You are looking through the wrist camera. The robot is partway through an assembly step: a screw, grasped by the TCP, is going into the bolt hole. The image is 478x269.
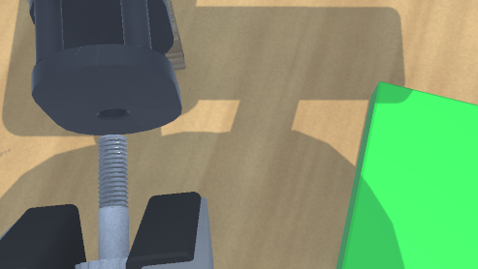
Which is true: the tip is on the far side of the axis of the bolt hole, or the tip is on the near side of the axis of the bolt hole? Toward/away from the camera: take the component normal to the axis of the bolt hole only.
near side
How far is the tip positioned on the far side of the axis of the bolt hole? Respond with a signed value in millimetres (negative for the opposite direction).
-5
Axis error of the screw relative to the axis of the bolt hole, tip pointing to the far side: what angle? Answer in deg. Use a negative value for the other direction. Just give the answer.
1
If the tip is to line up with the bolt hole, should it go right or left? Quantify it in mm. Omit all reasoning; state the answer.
0 mm
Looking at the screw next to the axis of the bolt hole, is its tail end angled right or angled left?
left
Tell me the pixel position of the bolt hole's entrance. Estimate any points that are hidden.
(113, 114)
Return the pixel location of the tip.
(112, 138)
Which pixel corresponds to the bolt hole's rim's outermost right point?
(127, 113)
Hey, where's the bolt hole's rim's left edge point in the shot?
(98, 115)
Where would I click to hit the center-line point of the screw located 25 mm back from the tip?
(114, 261)
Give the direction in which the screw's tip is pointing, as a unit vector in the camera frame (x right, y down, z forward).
[-0.10, -0.93, 0.36]
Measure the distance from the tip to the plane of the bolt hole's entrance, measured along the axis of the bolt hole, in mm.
7 mm
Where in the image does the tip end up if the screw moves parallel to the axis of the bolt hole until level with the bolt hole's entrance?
(110, 107)
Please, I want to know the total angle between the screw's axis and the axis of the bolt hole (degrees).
3°
